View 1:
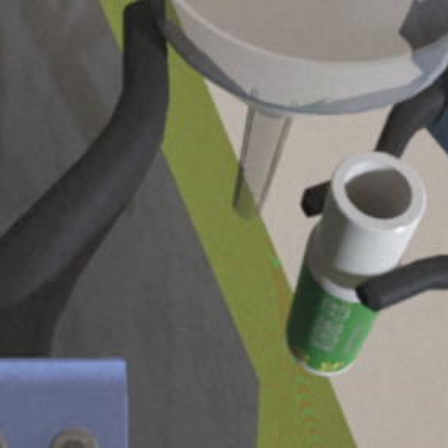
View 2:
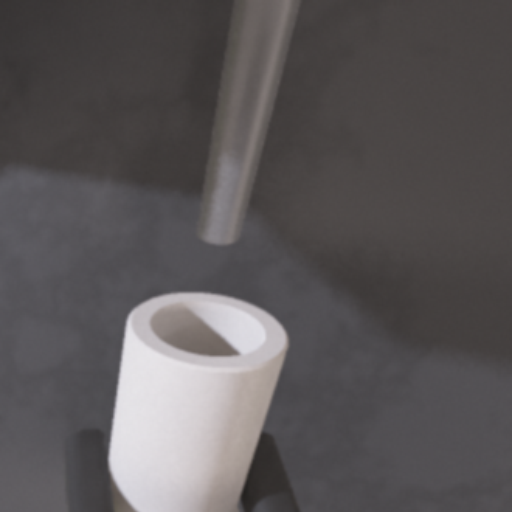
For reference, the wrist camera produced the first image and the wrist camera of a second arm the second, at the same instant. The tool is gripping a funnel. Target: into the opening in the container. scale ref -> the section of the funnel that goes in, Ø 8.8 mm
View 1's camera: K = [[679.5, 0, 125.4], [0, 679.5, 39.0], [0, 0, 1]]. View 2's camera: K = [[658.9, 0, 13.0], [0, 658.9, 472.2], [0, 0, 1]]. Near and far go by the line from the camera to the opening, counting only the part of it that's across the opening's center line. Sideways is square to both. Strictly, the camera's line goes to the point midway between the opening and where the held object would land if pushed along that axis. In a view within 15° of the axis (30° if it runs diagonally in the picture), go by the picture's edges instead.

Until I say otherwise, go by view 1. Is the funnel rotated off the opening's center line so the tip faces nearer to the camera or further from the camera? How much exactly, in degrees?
1.7° nearer

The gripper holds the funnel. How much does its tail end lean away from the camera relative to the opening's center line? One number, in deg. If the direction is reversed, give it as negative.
+1.7

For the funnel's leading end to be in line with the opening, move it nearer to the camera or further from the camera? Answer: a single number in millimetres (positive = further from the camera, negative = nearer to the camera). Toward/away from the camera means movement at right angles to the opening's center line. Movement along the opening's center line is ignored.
+14

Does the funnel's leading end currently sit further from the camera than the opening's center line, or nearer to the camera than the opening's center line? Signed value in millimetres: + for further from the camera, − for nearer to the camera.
-14

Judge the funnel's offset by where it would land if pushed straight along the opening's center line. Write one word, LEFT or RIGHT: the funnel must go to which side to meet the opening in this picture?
RIGHT

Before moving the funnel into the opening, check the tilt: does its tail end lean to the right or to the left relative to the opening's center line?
Right
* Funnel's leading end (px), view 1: [247, 205]
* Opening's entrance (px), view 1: [377, 189]
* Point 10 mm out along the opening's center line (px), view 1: [386, 167]
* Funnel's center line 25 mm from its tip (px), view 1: [261, 147]
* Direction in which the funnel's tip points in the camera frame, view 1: [0.02, 0.66, 0.75]
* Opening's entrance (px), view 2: [206, 327]
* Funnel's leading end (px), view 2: [217, 234]
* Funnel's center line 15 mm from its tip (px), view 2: [237, 139]
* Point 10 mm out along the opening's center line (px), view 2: [222, 255]
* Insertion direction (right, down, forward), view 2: [-0.01, 0.75, 0.66]
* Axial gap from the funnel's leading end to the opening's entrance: 1 mm
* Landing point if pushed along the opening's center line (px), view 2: [216, 240]
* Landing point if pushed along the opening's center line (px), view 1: [247, 208]
